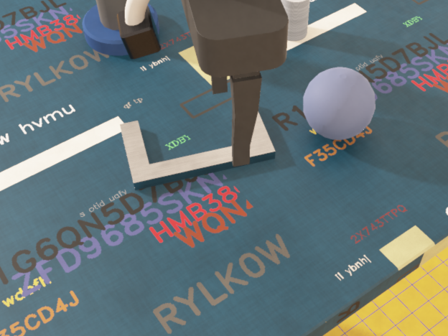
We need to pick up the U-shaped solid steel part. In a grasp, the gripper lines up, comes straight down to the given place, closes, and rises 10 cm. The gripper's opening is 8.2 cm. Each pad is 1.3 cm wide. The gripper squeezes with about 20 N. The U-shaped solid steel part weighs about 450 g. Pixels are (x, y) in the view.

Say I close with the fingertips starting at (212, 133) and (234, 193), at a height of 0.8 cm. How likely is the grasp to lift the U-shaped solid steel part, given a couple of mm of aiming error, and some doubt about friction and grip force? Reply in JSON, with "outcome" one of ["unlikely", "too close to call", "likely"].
{"outcome": "too close to call"}
